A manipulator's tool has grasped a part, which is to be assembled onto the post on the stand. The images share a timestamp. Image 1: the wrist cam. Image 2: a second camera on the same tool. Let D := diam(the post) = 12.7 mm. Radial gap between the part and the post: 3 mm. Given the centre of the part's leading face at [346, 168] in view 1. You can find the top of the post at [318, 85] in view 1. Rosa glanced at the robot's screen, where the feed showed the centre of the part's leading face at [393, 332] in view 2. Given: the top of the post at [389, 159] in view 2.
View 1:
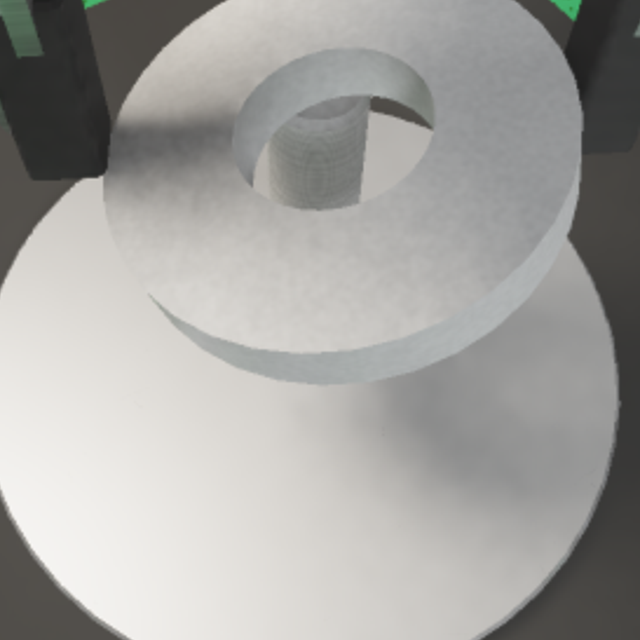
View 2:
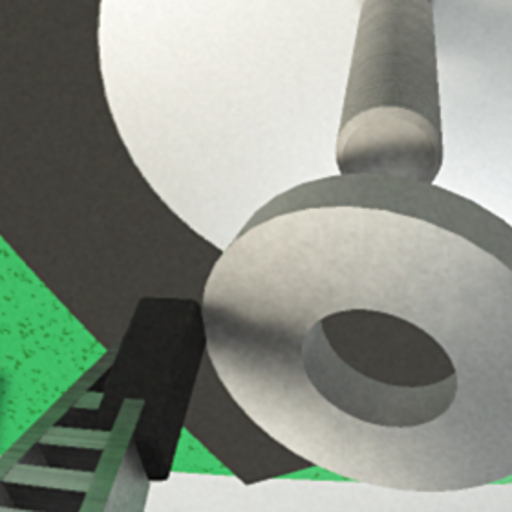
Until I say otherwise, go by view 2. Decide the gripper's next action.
Tilt the part's back end 13.6 degrees right, pivoting on its leading end. Shift the part 19.0 mm to the near side. Then guide it straight on.
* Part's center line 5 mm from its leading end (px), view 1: [336, 137]
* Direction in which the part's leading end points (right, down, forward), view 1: [0.15, 0.59, 0.79]
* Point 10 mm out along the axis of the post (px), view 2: [386, 207]
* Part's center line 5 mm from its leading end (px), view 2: [382, 360]
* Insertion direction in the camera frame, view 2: [0.01, -0.62, 0.78]
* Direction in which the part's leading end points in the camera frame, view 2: [0.24, -0.59, 0.77]
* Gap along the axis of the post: 8.9 mm
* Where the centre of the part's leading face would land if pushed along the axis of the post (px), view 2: [394, 286]
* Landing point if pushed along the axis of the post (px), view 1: [342, 219]
